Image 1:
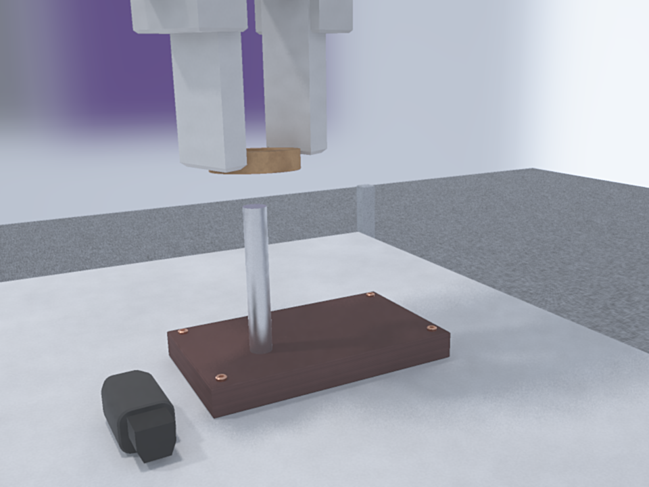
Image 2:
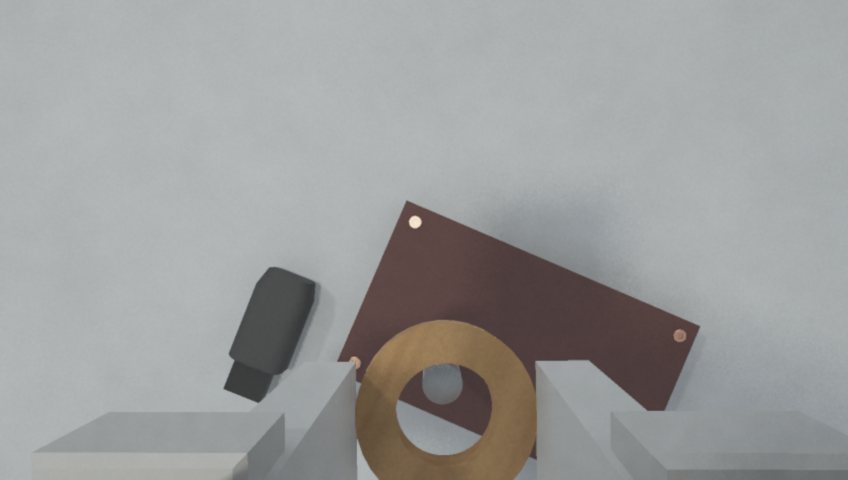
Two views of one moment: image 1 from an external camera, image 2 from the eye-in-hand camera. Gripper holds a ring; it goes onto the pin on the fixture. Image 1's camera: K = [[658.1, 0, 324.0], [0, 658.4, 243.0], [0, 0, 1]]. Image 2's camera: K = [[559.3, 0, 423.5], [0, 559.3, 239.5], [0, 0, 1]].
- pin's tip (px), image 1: (254, 206)
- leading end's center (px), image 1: (255, 170)
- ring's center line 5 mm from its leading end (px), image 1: (254, 156)
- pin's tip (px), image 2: (442, 384)
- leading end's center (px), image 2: (444, 406)
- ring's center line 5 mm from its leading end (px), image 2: (446, 412)
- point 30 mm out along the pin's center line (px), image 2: (445, 428)
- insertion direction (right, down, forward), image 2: [0.01, 0.02, 1.00]
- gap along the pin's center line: 13.4 mm
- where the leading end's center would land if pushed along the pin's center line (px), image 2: (442, 388)
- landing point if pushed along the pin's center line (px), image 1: (256, 206)
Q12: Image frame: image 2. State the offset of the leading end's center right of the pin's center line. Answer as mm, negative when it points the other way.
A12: 0.1
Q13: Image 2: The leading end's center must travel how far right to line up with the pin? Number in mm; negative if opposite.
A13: -0.1
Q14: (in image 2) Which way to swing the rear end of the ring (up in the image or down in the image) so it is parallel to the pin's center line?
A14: down
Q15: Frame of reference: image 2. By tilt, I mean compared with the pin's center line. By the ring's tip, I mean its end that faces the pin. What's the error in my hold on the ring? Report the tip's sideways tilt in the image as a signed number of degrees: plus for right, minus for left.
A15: -3°
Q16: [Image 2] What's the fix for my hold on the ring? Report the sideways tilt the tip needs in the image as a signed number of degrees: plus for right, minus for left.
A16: 3°
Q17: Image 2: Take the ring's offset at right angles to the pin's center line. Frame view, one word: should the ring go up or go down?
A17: up
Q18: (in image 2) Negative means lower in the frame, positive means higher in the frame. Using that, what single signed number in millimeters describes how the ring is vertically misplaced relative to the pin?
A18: -1.0 mm
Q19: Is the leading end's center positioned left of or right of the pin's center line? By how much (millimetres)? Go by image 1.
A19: right, 0.8 mm
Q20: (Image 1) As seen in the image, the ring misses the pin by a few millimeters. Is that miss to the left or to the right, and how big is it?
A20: To the right, 0.8 mm
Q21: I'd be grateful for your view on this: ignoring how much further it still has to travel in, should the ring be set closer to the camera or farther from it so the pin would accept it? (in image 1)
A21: farther
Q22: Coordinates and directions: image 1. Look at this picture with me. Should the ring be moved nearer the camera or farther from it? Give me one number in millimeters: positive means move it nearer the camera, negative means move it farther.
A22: -0.7 mm
